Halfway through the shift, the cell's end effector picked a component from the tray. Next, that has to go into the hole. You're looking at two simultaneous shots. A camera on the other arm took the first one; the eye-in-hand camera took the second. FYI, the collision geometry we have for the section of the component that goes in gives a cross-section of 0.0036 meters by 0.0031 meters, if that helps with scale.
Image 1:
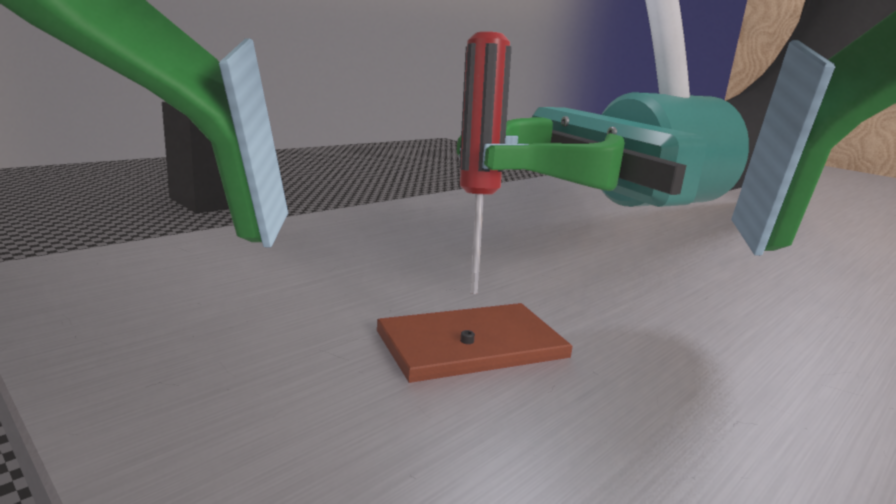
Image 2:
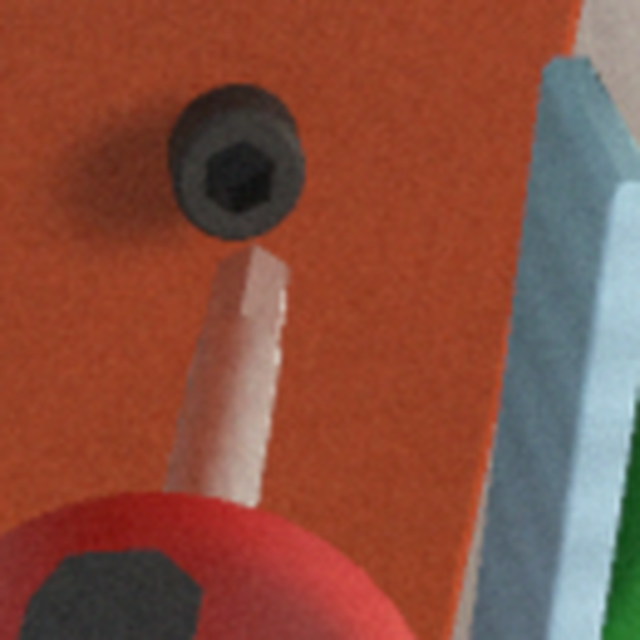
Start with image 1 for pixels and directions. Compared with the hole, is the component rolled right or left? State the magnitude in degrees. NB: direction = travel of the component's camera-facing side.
4 deg right
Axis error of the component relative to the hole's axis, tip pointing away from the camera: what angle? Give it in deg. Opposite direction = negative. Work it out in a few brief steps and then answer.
If it were straight, the component would be seen about 67° from end-on
It's seen about 75° from end-on
Its tail end leans 75 - 67 = 8° away from the camera, so its tip points towards the camera
Final answer: -8
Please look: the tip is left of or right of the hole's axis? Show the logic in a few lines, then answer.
Tip at (474, 293), hole at (468, 332)
Gap along the axis ≈ 19.3 mm
Pushed straight in, it lands at (470, 331)
Its miss has a component of 2.0 px right
Scale that way ≈ 2.15 px/mm
Offset = 2.0 / 2.15 = 0.9 mm
Final answer: Right
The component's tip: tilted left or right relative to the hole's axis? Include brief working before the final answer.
Tip at (474, 293)
50 mm back along its center line: (480, 183)
If it were straight, that would be at (484, 186)
The difference has a component of 4.7 px left
At about 2.31 px/mm, that's 4.7 / 2.31 = 2.0 mm
Its tail end leans asin(2.0 / 50) = 2° that way, so its tip points right
Final answer: Right
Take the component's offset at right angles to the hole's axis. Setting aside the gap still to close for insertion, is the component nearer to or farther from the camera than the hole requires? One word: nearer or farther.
farther
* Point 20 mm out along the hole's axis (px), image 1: (471, 293)
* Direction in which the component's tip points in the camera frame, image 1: [-0.05, 0.98, 0.19]
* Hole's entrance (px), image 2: (239, 178)
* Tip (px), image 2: (251, 282)
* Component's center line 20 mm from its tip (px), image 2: (220, 443)
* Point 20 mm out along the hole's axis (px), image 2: (273, 327)
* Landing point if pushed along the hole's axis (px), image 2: (220, 142)
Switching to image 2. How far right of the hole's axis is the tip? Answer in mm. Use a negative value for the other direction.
-0.5
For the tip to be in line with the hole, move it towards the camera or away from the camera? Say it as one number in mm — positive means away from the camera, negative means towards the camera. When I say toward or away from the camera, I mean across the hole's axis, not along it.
+2.0
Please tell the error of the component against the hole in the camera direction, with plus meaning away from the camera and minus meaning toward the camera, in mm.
-2.0 mm
